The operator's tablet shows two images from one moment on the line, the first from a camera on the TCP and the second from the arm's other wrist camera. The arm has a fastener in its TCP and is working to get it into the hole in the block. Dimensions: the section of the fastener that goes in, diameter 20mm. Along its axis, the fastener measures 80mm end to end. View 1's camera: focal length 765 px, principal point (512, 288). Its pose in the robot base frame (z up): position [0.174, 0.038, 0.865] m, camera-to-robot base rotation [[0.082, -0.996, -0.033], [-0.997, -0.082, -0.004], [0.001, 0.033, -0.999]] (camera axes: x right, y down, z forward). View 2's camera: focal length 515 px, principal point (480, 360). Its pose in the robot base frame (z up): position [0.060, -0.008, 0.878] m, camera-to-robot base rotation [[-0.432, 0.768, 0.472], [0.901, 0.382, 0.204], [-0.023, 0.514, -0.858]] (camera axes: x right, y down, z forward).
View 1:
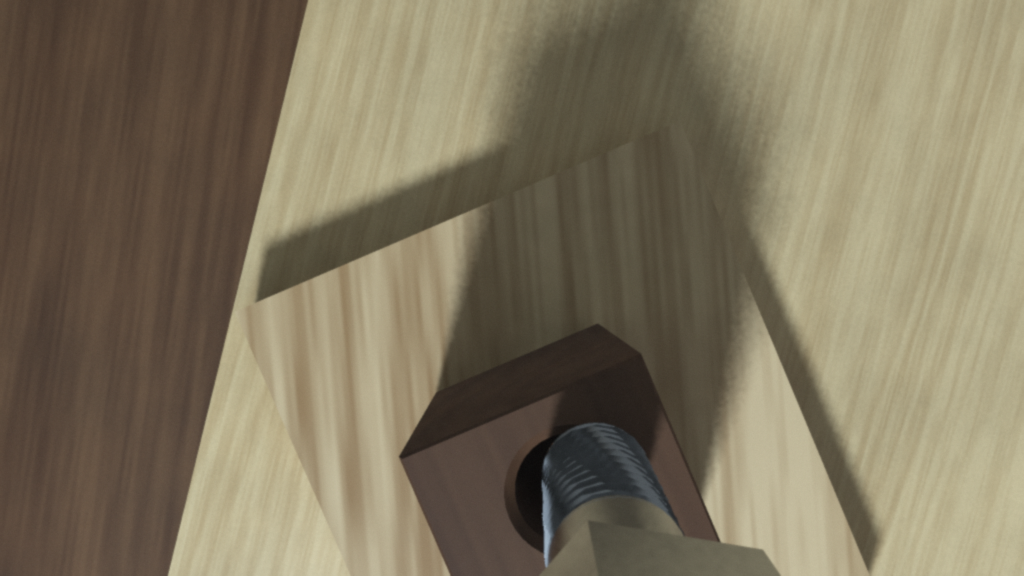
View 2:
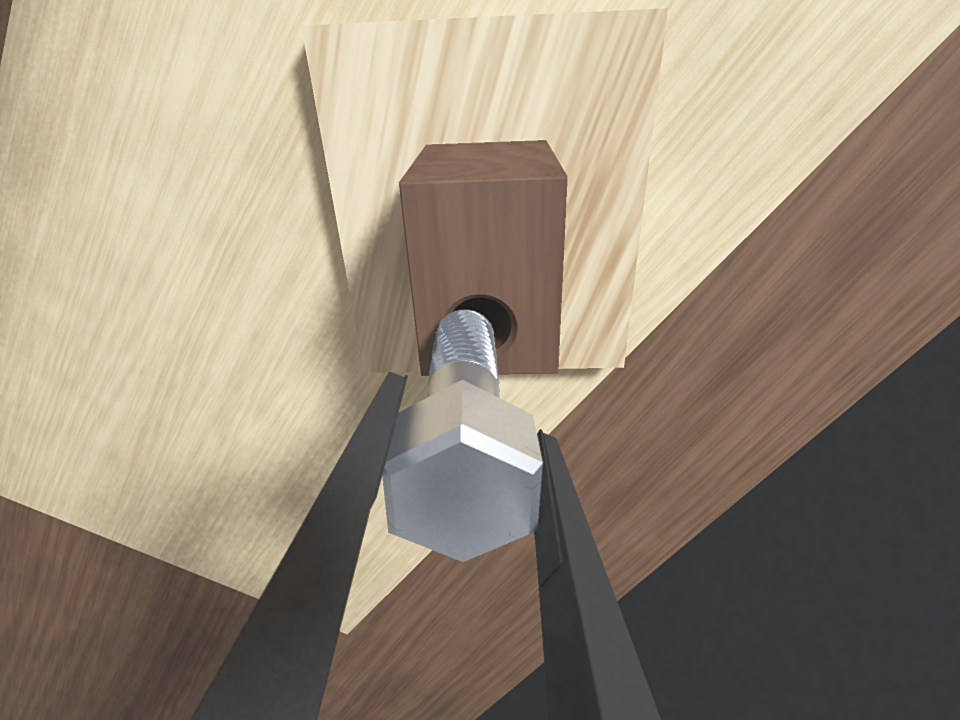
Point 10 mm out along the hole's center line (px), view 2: (479, 343)
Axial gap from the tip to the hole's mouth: 1 mm
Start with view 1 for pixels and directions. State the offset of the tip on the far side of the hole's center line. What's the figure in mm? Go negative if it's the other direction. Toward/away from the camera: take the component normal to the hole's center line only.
-2
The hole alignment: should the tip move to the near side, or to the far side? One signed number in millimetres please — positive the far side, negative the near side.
2
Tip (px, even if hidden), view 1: (594, 472)
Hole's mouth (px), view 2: (479, 328)
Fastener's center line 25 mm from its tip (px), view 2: (464, 371)
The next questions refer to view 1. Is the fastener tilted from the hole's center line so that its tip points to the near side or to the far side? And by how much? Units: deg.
4 deg to the near side
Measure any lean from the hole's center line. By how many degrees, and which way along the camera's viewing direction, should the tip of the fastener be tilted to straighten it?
4° away from the camera
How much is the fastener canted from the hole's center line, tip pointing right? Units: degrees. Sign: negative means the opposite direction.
2
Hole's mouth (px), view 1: (572, 492)
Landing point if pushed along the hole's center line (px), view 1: (594, 471)
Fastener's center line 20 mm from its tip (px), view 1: (605, 516)
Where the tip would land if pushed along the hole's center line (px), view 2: (464, 334)
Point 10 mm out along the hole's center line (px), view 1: (576, 509)
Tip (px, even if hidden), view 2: (464, 335)
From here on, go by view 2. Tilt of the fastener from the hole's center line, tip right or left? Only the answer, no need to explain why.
Left
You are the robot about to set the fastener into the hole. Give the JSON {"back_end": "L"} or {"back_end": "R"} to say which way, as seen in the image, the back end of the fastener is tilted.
{"back_end": "R"}
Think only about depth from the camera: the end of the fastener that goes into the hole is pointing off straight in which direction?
Away from the camera
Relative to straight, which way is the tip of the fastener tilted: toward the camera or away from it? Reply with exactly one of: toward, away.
away
